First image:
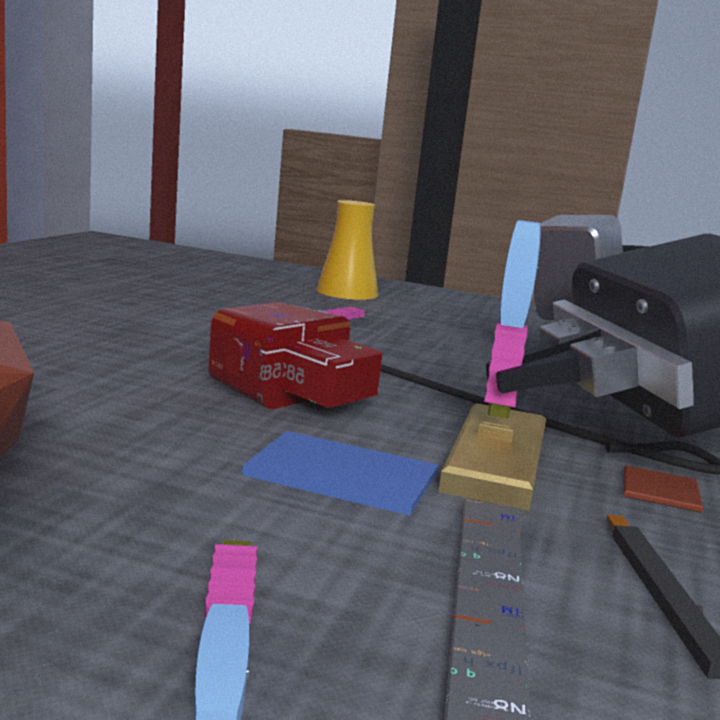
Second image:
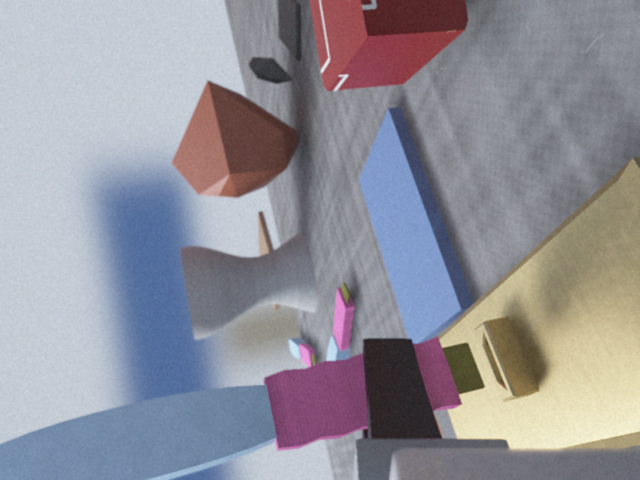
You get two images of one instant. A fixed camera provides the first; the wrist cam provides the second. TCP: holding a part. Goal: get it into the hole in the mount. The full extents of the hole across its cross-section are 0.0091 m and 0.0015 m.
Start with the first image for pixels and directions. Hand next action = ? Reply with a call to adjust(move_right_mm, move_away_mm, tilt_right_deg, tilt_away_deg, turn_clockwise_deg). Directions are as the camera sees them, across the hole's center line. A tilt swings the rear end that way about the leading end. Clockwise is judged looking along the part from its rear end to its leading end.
adjust(0.0, -0.2, 0, 0, 0)
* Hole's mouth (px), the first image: (496, 425)
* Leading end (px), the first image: (497, 416)
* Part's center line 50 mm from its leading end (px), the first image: (519, 284)
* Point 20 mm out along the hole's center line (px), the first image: (504, 373)
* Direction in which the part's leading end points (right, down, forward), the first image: [-0.10, 0.95, 0.28]
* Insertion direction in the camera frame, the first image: [-0.10, 0.96, 0.28]
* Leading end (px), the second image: (475, 365)
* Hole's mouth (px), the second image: (492, 361)
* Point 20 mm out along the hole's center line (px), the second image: (383, 387)
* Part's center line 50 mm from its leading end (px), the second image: (171, 437)
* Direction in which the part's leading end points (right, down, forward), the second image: [0.96, -0.15, 0.23]
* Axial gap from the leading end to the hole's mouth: 3.3 mm
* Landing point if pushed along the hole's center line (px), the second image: (492, 361)
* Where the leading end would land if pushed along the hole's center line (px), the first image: (496, 425)
